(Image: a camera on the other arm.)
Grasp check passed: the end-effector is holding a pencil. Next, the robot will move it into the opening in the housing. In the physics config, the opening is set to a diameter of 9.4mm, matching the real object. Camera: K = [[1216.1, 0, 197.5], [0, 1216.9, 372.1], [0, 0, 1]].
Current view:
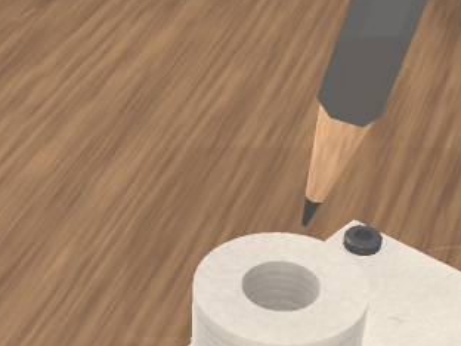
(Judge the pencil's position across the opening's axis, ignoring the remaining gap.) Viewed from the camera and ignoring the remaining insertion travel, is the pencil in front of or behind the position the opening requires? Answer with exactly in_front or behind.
behind
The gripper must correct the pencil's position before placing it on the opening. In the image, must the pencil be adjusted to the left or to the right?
To the left
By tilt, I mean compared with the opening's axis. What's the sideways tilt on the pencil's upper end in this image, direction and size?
Right, 12°
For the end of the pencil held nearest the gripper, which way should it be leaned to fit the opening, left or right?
left
